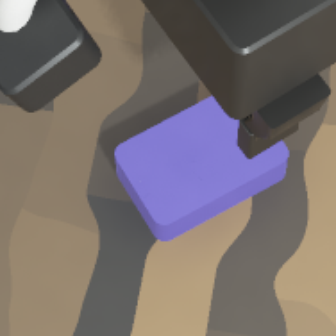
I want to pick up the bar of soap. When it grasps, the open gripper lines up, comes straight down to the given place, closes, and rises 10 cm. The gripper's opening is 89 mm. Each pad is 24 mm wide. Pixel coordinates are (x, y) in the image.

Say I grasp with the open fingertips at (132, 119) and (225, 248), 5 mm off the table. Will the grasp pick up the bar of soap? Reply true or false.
true
